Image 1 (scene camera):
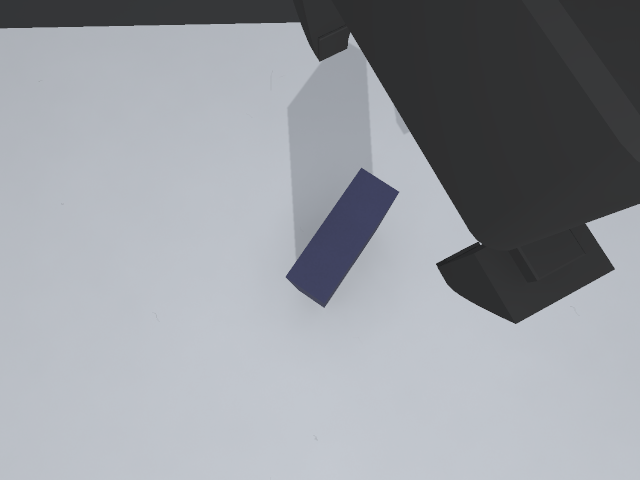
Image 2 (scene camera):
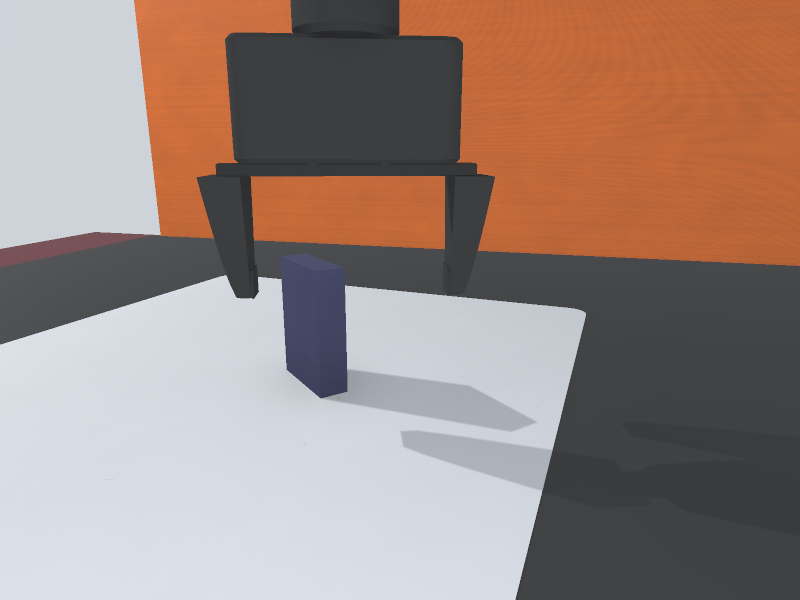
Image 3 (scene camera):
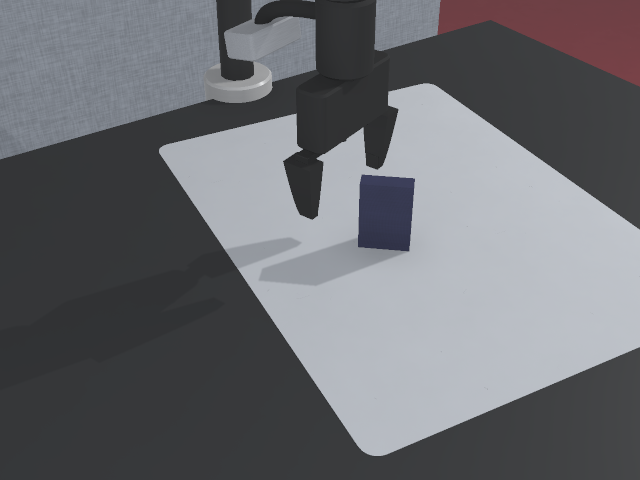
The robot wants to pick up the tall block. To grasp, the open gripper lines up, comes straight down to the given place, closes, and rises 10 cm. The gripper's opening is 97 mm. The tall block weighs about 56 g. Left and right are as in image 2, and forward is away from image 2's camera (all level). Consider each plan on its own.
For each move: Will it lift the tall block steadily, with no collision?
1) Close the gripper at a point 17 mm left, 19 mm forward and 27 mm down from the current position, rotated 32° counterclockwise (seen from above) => Yes.
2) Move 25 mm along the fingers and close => No.
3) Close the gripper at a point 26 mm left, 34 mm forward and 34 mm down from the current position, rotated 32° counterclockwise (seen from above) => Yes.
